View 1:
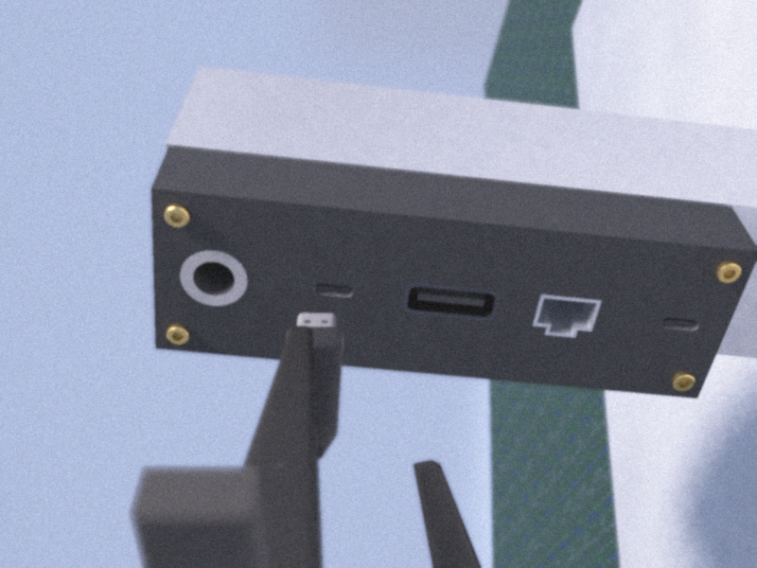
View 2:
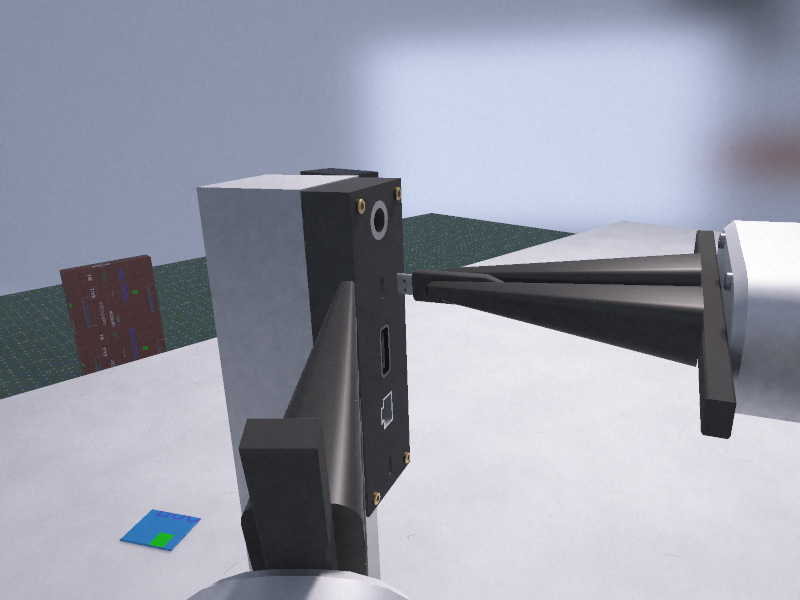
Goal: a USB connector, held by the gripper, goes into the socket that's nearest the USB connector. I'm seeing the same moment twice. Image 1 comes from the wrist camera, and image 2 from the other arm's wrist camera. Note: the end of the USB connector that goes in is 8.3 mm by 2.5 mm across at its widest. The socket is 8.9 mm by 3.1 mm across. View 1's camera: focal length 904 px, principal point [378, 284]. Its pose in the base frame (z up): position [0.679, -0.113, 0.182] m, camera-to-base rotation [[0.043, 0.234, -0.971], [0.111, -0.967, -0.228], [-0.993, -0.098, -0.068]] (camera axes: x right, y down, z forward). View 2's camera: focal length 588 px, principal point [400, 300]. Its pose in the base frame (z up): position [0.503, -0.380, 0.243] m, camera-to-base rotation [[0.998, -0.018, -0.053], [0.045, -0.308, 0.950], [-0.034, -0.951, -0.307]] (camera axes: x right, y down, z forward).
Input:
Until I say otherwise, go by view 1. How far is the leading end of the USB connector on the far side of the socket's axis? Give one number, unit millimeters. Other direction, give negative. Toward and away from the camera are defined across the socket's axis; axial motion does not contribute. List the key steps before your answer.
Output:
View 1: tip at [317, 317], socket at [333, 290]
View 2: tip at [398, 283], socket at [382, 288]
Let g be the gap along the axis, d the offset away from view 1's camera, and s the offset to the right in view 1
s ≈ -3.1 mm
In view 1 it looks 6.0 mm out along the axis: 0.58 g + 0.82 d + 0.01 s = 6.0
In view 2 it looks 5.8 mm out along the axis: 0.91 g - 0.4 d + 0.14 s = 5.8
Solving: g = 7.7 mm, d = 1.9 mm
=> 1.9

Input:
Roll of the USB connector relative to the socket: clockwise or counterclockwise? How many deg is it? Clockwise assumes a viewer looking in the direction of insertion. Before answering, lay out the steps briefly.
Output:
Across its tip, its midline runs from [298, 317] to [336, 317]
Matched to the socket, that would run from [298, 315] to [336, 319]
So it's rolled about 7° counterclockwise
=> counterclockwise, 7 deg

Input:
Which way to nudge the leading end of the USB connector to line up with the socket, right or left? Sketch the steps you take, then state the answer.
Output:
Tip at [317, 317], socket at [333, 290]
Gap along the axis ≈ 7.7 mm
Pushed straight in, it lands at [319, 296]
Its miss has a component of 13.9 px left
Scale that way ≈ 4.5 px/mm
Offset = 13.9 / 4.5 = 3.1 mm
=> right

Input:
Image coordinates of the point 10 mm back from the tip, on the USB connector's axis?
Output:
[314, 345]

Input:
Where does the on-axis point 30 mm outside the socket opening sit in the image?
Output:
[327, 379]

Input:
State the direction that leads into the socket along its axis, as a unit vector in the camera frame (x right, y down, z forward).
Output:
[0.00, -0.57, 0.82]

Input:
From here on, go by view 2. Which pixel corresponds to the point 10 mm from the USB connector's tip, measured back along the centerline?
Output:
[422, 285]

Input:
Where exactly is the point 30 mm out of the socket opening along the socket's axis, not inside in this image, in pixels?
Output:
[455, 295]

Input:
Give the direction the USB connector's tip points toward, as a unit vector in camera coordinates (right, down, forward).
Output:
[-0.91, -0.09, 0.39]

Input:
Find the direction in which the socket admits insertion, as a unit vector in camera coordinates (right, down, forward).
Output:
[-0.91, -0.09, 0.40]

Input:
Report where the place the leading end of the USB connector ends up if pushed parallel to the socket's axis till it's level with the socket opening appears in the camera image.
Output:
[379, 281]

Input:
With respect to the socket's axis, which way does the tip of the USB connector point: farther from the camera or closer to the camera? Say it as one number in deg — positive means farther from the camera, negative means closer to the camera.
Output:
0
